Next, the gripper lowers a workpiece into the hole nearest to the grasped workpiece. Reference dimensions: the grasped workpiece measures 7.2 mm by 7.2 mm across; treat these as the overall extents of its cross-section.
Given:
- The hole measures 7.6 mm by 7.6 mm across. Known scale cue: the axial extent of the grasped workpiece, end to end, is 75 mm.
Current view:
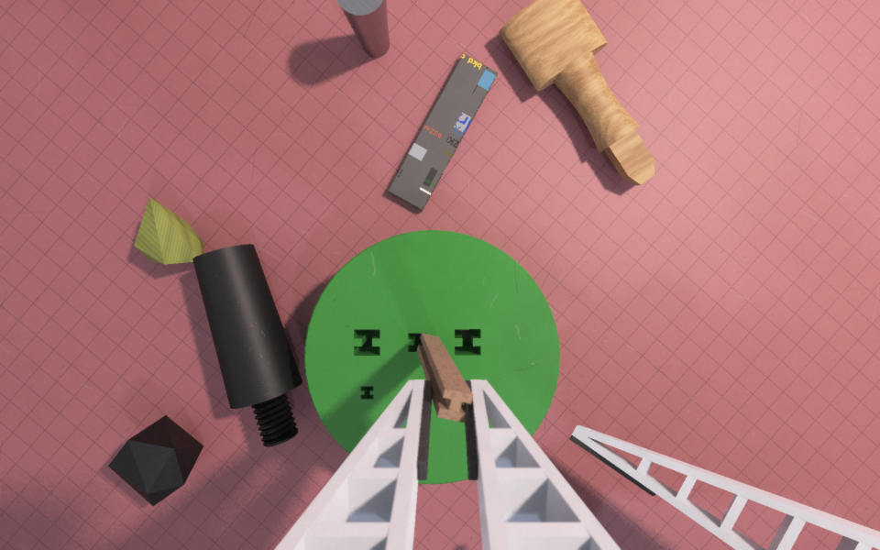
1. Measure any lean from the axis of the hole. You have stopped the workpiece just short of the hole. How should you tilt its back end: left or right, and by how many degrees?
Left, 7°
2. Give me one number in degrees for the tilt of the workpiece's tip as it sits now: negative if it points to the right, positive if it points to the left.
+7°
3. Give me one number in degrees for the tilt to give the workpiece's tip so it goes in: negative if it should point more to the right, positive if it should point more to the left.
-7°
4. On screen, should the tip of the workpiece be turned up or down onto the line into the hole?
down
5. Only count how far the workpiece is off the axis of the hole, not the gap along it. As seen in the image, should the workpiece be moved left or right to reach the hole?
Left
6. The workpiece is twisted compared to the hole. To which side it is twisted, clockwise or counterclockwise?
Clockwise
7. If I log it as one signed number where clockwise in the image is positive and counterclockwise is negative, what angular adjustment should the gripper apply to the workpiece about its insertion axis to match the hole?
-15°
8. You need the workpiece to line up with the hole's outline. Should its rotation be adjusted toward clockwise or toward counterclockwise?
It should be adjusted toward counterclockwise.
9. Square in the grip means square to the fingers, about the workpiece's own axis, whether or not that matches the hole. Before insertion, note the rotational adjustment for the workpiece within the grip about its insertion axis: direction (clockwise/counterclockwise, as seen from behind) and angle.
Counterclockwise, 15°
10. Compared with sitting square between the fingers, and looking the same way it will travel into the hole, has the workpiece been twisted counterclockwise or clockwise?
clockwise
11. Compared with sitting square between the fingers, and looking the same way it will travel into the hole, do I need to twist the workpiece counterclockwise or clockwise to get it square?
counterclockwise
